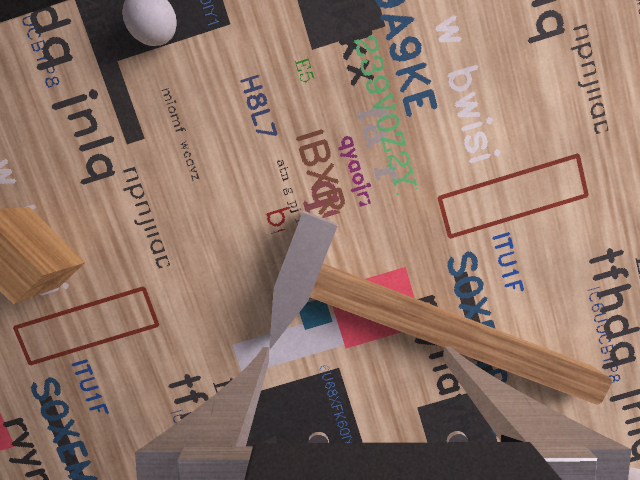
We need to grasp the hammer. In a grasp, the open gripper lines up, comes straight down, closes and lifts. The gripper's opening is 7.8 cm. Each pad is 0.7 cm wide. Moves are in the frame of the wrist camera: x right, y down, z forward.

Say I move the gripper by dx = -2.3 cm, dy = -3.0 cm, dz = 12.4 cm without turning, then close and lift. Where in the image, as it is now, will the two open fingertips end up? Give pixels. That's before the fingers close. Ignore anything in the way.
(260, 267) and (362, 266)

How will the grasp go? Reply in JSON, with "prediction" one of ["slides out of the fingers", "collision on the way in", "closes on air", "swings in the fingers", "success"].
{"prediction": "success"}

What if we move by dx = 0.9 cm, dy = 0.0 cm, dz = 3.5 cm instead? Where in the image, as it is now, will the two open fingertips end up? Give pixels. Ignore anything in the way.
(293, 335) and (439, 334)

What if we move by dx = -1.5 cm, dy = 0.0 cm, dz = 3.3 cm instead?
(248, 335) and (395, 335)
